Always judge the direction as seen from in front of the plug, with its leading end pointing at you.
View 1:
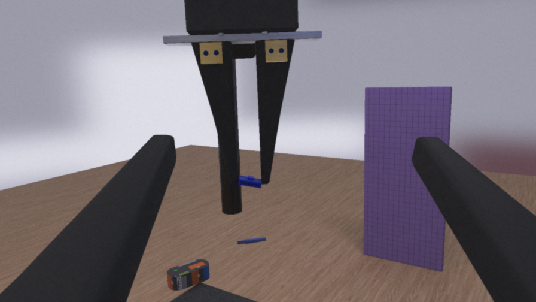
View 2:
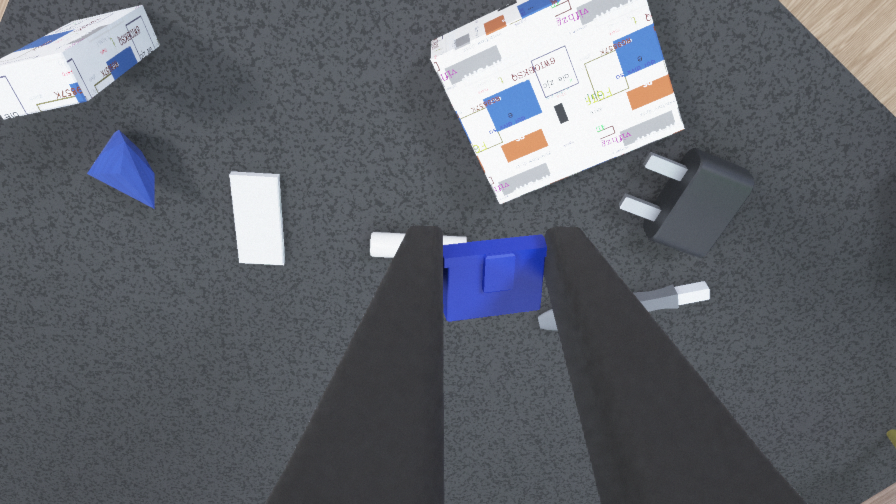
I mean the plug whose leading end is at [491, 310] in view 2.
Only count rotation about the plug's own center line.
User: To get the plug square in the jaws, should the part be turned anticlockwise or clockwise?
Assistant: anticlockwise
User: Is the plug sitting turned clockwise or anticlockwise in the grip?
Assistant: clockwise
